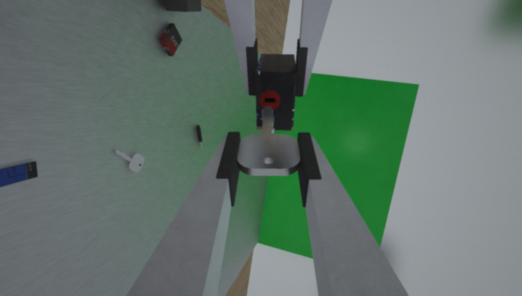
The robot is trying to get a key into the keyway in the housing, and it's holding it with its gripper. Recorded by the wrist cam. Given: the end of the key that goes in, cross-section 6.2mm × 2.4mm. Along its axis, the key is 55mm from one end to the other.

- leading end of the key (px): [269, 107]
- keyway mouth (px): [269, 100]
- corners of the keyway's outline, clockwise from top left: [264, 97], [275, 98], [275, 102], [264, 102]
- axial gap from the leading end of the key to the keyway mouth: 10.8 mm
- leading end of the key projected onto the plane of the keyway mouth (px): [269, 100]

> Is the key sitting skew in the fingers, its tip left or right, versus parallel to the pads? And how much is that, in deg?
0°

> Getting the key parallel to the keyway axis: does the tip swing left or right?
right

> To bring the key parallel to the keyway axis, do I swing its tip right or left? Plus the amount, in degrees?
right, 3°

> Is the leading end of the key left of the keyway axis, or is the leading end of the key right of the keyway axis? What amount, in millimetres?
0.0 mm

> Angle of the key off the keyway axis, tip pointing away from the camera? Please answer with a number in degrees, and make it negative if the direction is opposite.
-1

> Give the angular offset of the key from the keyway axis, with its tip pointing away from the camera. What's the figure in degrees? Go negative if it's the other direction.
-1

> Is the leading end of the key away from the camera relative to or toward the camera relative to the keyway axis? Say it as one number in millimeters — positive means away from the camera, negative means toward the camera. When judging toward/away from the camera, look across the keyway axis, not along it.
0.0
